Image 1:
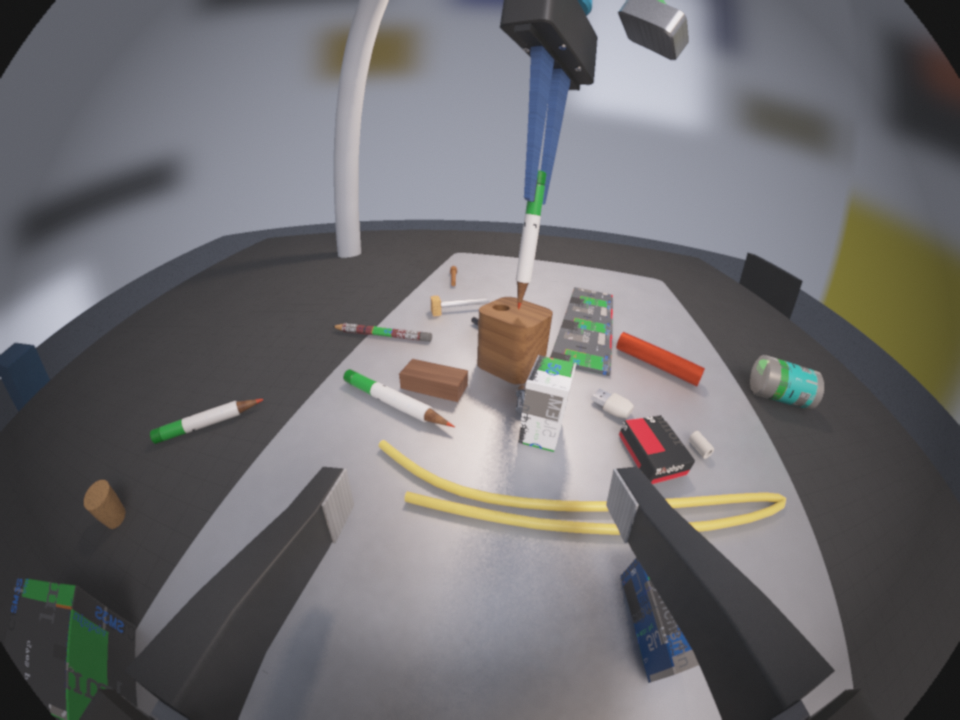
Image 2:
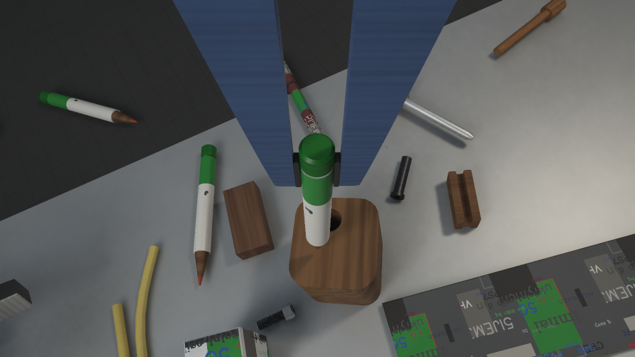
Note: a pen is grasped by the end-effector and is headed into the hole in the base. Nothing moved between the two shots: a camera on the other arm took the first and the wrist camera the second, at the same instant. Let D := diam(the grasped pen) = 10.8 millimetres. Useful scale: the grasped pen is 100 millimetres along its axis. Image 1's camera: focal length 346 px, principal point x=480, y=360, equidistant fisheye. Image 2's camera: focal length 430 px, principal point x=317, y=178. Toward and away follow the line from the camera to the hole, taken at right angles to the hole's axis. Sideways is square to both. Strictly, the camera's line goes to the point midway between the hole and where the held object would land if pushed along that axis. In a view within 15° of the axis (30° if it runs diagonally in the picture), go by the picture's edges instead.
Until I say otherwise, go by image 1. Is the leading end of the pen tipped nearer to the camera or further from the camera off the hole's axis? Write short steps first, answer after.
If it were straight, the pen would be seen about 67° from end-on
It's seen about 76° from end-on
Its back end leans 76 - 67 = 9° further from the camera, so its leading end points nearer to the camera
=> Nearer
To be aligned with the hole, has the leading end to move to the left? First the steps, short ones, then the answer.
Leading end at x=518, y=309, hole at x=501, y=307
Gap along the axis ≈ 5.0 mm
Pushed straight in, it lands at x=517, y=315
Its miss has a component of 17.3 px to the right
Scale that way ≈ 1.34 px/mm
Offset = 17.3 / 1.34 = 12.9 mm
=> Yes
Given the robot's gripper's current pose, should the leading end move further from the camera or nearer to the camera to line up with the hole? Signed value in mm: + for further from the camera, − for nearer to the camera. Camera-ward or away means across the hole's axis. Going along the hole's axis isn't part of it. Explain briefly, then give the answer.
Image 1: leading end at x=518, y=309, hole at x=501, y=307
Image 2: leading end at x=317, y=248, hole at x=328, y=219
Let g be the gap along the axis, d the offset away from image 1's camera, and s the offset to the right in image 1
s ≈ 12.9 mm
In image 1 it looks -0.3 mm out along the axis: 0.92 g + 0.4 d - 0.01 s = -0.3
In image 2 it looks -11.0 mm across the axis (right is positive): 1.0 d + 0.09 s = -11.0
Solving: g = 5.1 mm, d = -12.2 mm
=> 12.2
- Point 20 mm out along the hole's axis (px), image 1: x=502, y=282
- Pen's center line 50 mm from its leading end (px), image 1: x=529, y=240
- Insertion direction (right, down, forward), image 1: [-0.04, 0.85, 0.53]
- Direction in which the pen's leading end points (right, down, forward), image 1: [-0.12, 0.91, 0.39]
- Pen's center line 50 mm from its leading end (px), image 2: x=317, y=211
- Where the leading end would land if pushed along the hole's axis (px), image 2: x=319, y=251
